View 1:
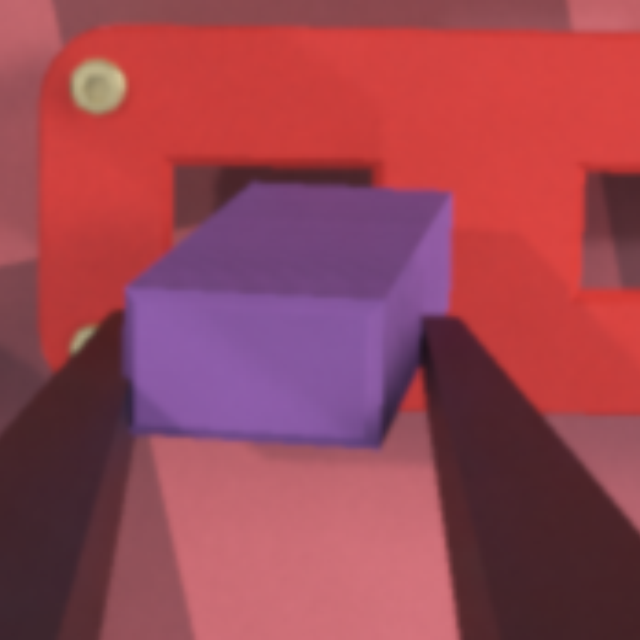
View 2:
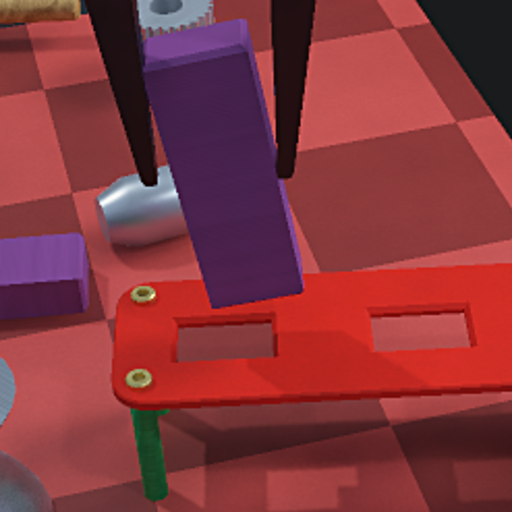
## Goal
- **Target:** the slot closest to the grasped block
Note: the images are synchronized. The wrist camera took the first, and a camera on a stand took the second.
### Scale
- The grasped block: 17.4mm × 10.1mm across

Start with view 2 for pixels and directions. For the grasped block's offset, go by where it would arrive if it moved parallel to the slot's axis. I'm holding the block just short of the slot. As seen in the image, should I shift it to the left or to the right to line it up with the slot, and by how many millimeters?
To the left, 7.1 mm
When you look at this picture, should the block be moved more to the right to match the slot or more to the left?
left
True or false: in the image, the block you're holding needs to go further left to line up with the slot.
True
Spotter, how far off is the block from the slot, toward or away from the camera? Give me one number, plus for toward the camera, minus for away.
-0.6 mm
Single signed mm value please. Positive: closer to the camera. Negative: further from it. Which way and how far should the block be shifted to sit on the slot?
0.6
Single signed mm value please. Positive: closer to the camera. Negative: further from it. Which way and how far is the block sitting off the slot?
-0.6
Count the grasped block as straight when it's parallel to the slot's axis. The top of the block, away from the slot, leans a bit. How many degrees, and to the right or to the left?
9° to the left
